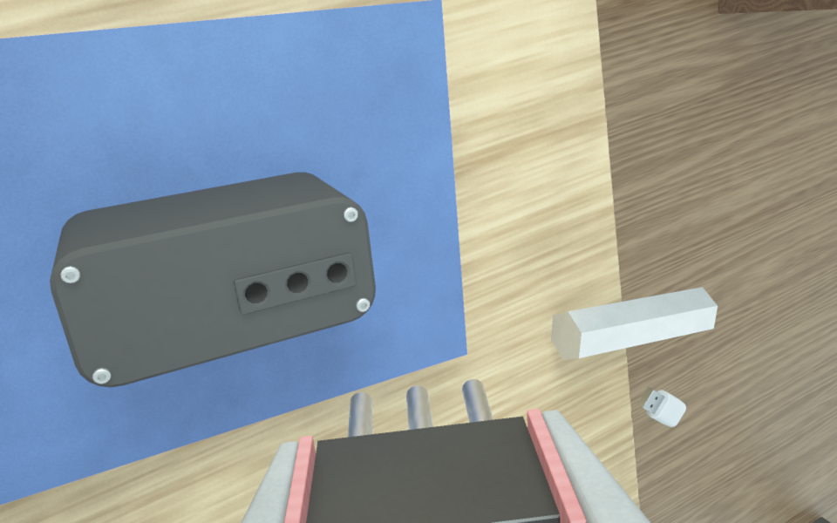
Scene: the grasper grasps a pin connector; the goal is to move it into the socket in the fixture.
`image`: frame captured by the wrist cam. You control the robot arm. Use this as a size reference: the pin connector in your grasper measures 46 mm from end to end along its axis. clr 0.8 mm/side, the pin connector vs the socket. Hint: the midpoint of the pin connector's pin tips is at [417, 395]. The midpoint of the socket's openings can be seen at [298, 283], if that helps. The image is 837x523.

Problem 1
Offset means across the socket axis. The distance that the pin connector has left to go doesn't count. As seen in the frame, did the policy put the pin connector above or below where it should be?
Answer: Below
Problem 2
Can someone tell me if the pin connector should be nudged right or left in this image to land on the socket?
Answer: It should be nudged left.
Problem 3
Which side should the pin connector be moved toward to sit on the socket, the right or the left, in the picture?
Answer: left
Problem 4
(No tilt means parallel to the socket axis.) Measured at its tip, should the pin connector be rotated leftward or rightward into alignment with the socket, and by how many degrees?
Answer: Leftward, 21°
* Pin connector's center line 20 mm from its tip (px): [423, 453]
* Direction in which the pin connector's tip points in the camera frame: [-0.07, -0.34, 0.94]
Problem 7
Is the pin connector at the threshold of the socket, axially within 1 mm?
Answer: No
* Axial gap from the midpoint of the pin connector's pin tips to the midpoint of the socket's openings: 62.4 mm
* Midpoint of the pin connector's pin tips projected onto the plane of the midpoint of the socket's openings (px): [329, 295]
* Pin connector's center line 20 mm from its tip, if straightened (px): [461, 446]
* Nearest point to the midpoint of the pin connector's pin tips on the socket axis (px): [376, 382]
